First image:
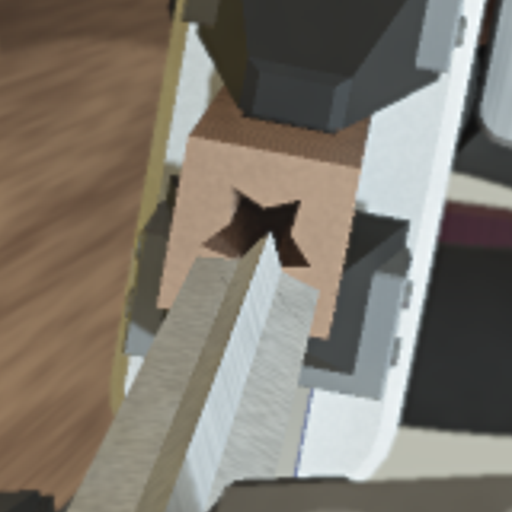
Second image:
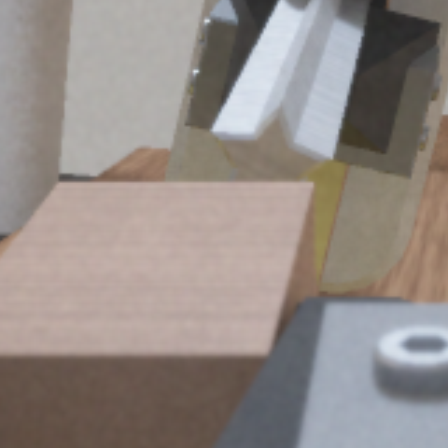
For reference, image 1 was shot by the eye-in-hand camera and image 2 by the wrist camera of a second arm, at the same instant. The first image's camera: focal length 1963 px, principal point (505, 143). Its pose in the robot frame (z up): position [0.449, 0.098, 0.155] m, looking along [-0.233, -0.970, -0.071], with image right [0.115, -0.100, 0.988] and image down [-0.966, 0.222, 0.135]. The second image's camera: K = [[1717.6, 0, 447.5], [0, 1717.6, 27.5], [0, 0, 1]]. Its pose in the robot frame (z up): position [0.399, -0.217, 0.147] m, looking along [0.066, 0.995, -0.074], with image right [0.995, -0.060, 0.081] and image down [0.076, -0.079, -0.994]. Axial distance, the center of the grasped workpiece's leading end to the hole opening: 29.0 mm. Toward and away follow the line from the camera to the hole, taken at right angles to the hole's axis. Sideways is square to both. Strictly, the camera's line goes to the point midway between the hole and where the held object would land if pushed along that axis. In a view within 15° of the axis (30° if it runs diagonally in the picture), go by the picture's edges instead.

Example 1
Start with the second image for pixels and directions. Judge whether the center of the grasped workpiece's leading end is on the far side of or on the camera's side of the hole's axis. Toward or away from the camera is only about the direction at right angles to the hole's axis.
camera's side

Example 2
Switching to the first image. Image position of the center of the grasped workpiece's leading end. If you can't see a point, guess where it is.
(253, 291)

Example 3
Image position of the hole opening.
(258, 238)

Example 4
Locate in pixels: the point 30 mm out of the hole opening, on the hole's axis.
(226, 319)

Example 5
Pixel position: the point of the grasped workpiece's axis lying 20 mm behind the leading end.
(228, 358)

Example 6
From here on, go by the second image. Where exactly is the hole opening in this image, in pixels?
(190, 299)

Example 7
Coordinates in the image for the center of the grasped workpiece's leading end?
(267, 166)

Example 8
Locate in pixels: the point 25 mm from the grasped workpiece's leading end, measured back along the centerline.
(291, 99)

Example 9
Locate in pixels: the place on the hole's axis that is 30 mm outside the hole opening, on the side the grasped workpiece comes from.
(239, 181)

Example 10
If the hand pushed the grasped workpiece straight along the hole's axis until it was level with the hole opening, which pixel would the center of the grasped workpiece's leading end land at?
(226, 275)

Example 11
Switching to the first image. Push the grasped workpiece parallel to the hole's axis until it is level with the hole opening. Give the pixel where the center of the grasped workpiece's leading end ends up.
(280, 217)
